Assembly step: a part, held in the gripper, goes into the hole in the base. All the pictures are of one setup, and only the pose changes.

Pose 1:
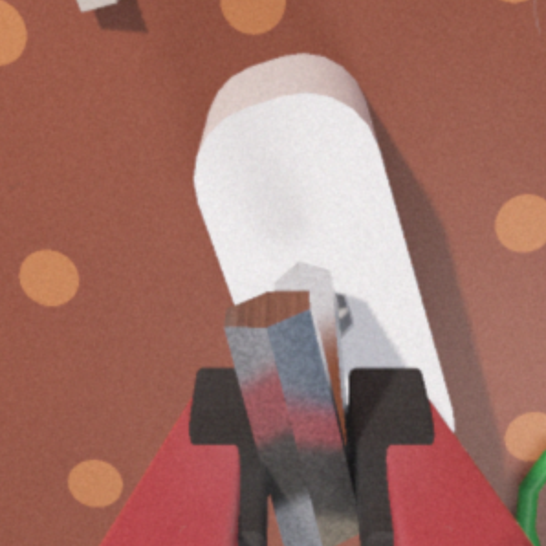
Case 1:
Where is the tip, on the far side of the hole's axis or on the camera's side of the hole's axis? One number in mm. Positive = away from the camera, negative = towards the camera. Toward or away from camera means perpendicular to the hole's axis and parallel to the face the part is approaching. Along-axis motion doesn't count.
-9
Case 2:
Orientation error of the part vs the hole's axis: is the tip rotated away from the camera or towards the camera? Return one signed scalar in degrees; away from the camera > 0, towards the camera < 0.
0

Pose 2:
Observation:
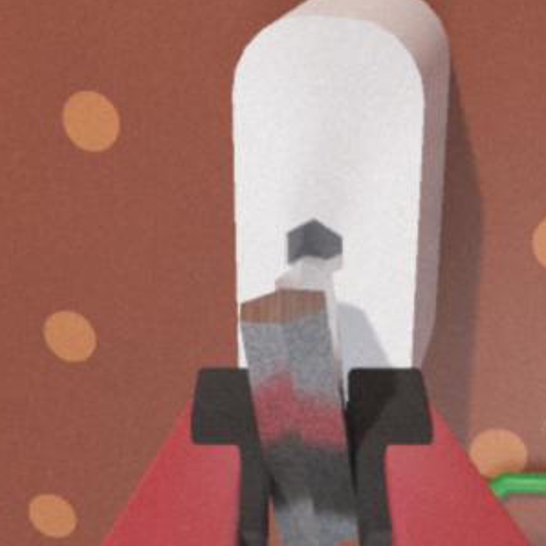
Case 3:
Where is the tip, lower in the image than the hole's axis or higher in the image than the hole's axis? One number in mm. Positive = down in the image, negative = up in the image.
2

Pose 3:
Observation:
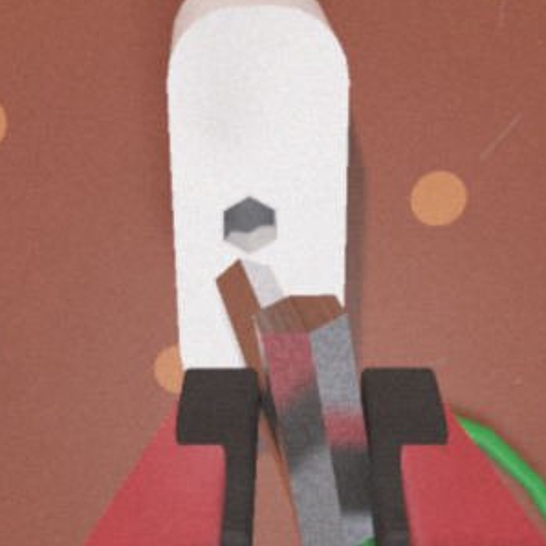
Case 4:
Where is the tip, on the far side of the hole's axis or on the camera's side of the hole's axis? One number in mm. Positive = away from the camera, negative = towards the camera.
0
